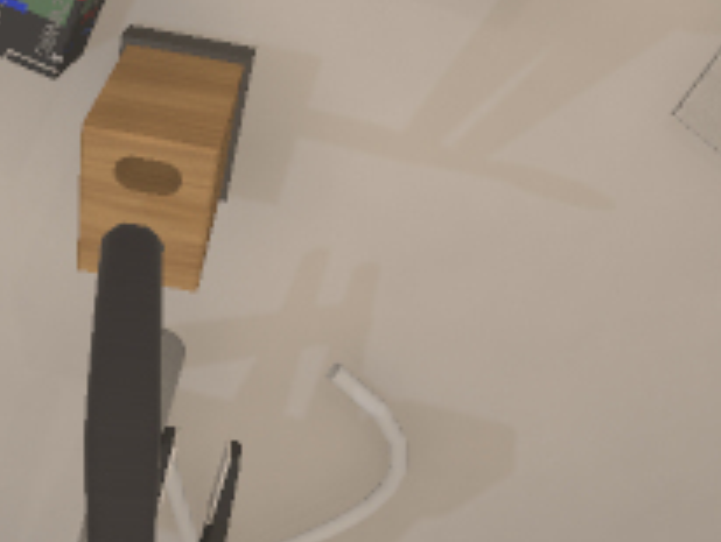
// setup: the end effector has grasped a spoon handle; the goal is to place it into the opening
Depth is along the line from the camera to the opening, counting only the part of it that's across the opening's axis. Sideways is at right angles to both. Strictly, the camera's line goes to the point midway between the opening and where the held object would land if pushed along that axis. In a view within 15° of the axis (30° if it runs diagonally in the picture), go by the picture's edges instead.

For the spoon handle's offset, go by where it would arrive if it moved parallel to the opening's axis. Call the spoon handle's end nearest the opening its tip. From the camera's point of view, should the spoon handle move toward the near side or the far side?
Toward the near side.
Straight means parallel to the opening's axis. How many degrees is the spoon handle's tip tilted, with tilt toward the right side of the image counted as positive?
-10.3°
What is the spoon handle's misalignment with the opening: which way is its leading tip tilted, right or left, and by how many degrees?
Left, 10.3 degrees
